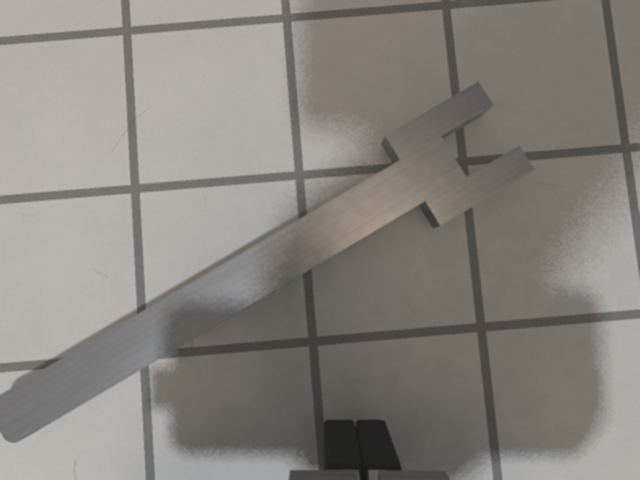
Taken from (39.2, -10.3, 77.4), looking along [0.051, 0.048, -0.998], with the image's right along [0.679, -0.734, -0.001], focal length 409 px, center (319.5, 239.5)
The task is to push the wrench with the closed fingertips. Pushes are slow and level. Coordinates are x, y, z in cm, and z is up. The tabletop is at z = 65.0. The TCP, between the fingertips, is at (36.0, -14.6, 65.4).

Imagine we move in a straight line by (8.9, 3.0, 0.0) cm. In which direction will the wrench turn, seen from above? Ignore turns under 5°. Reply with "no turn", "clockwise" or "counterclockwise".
counterclockwise

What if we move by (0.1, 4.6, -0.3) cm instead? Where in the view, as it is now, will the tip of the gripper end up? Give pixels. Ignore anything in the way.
(242, 339)

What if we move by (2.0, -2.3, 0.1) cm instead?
(461, 462)
